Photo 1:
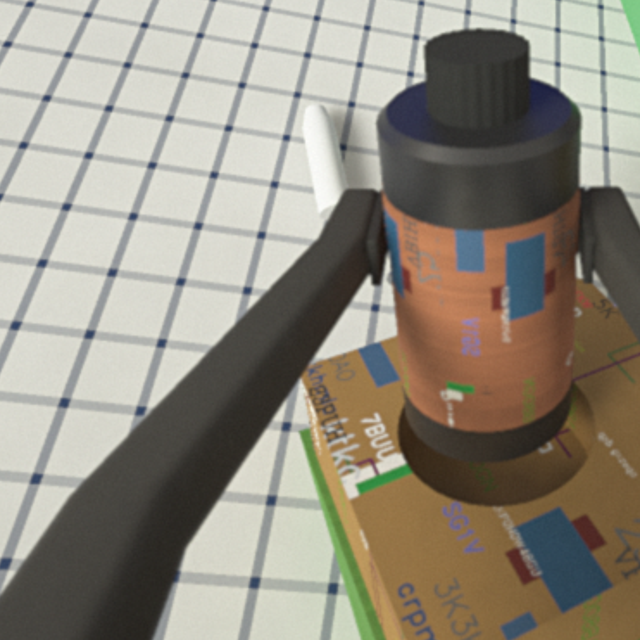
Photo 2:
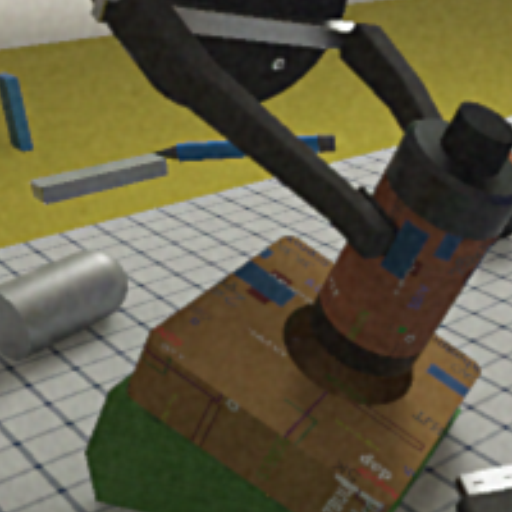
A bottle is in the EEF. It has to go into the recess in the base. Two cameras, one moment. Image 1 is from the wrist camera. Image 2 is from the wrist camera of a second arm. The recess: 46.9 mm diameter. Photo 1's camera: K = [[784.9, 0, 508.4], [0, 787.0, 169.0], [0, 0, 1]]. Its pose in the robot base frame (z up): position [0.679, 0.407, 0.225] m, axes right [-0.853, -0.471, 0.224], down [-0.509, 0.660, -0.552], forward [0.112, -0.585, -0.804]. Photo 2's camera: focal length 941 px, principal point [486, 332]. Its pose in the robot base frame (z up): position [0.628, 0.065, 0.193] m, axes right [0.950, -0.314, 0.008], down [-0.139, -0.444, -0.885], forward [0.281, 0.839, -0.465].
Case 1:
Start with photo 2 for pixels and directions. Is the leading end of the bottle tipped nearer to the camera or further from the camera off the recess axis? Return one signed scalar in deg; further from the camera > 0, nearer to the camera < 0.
-0.3

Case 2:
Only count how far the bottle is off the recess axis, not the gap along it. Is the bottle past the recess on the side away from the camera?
Yes

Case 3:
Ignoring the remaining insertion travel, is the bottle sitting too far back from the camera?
Yes.
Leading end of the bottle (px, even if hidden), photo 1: [488, 401]
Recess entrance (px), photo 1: [496, 422]
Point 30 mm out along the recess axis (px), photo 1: [494, 323]
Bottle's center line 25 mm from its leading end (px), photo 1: [485, 317]
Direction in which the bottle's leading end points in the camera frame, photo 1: [0.01, 0.88, 0.48]
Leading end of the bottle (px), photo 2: [362, 337]
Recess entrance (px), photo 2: [350, 351]
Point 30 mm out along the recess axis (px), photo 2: [387, 286]
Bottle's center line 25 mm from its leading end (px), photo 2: [394, 282]
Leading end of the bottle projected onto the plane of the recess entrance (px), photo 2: [354, 351]
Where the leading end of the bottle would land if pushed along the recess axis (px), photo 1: [489, 422]

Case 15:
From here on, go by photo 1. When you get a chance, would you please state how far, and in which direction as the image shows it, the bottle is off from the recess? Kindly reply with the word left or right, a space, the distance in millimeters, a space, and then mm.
left 1.7 mm

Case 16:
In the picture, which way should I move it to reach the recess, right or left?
right
